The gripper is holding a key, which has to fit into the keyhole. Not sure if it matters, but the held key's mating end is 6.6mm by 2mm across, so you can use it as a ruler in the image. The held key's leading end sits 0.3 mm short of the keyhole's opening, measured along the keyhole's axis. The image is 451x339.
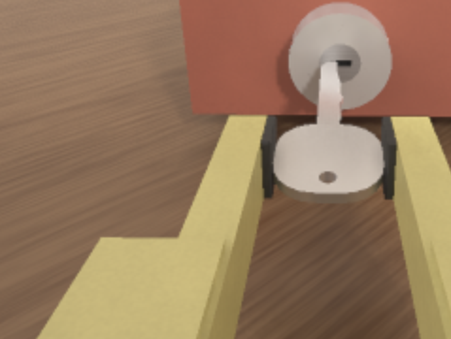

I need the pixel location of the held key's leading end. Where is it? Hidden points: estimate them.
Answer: (332, 63)
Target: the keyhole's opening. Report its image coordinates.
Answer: (340, 63)
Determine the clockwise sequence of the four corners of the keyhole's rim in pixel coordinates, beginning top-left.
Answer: (328, 60), (351, 60), (351, 67), (328, 67)
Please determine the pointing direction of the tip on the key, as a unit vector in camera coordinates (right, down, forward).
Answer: [0.03, -0.56, 0.83]
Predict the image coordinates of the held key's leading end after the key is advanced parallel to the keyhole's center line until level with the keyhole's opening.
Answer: (332, 63)
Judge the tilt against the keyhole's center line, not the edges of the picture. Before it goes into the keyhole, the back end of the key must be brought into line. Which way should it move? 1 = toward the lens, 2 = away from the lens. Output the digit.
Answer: 1
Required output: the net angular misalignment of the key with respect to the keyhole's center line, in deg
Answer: 8°
